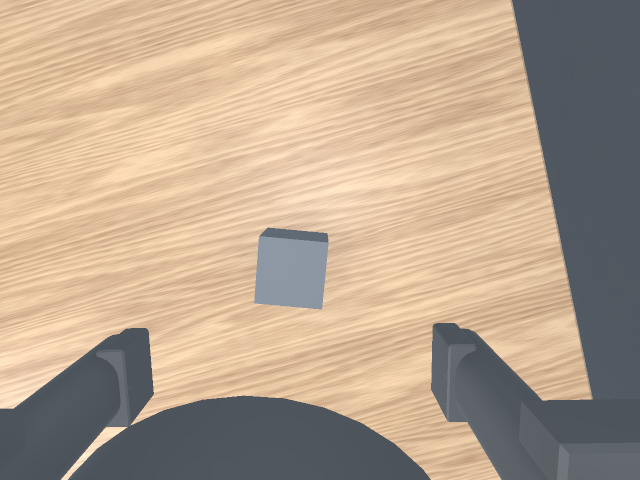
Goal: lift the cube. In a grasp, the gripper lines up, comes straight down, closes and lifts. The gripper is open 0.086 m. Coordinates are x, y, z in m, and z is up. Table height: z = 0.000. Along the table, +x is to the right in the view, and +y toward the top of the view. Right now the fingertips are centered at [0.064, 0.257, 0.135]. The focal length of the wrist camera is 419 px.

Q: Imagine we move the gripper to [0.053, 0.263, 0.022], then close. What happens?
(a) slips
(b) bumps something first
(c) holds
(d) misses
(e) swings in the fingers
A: c
